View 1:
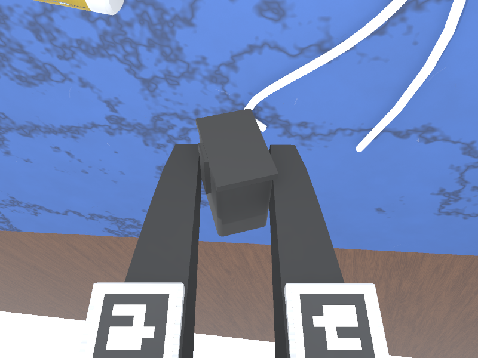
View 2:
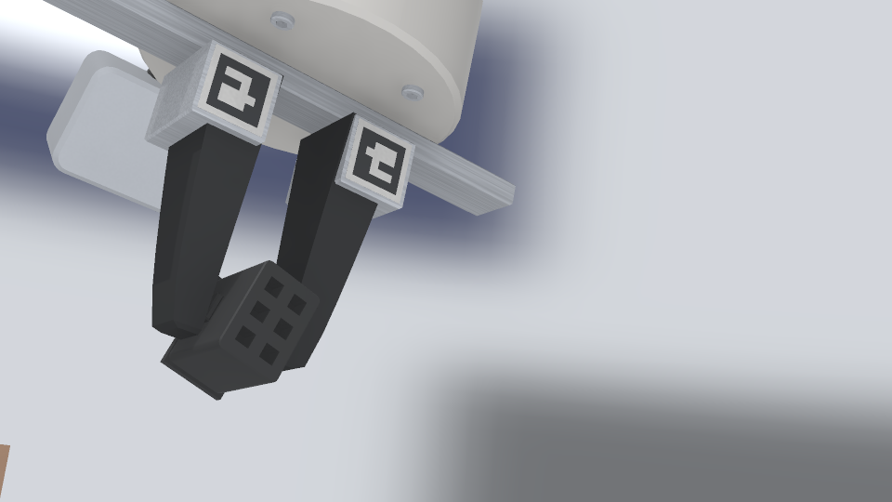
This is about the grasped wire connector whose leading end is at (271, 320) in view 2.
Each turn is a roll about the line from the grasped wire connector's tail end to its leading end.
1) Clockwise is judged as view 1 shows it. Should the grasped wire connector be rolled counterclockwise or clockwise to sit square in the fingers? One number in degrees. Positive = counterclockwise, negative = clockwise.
-16
